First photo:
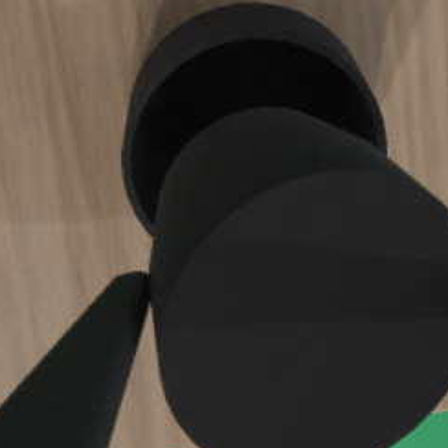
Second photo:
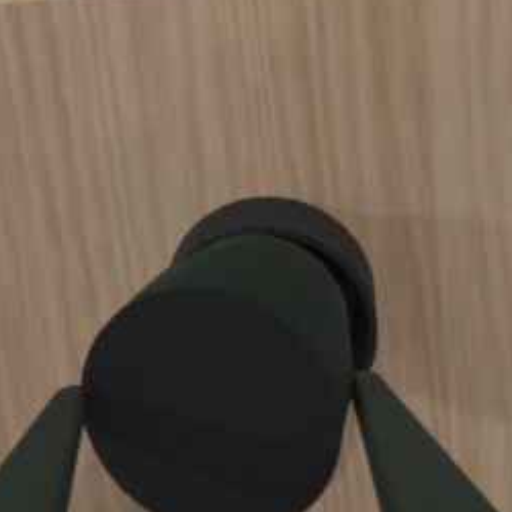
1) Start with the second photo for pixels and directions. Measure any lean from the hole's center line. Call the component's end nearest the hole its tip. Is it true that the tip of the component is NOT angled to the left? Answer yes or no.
yes

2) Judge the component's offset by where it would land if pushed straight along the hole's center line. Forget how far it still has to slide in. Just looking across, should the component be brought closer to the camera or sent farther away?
farther away

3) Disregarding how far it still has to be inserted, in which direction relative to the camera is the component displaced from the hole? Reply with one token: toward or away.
toward

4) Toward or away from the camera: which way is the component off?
Toward the camera

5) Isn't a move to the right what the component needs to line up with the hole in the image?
Yes

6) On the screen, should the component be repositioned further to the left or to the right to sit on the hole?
It should be repositioned further to the right.

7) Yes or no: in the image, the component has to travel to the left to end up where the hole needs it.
No
